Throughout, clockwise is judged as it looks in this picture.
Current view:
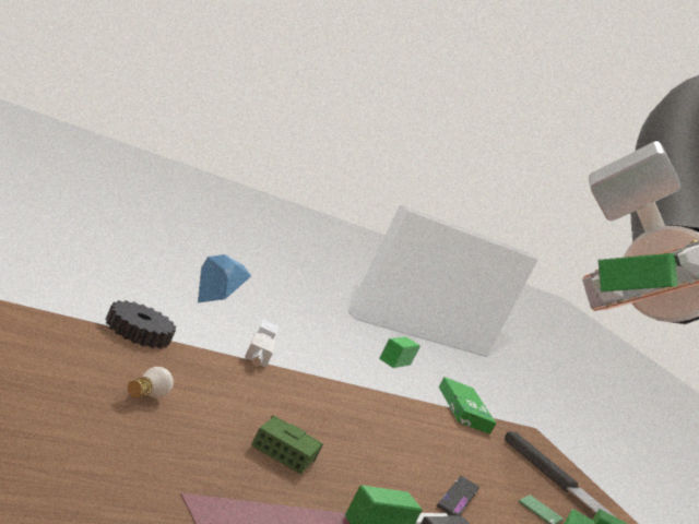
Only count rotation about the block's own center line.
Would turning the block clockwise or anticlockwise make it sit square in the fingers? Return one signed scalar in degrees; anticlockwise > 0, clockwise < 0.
12

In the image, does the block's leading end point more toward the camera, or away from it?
Toward

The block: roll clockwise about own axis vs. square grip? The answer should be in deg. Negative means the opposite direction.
12
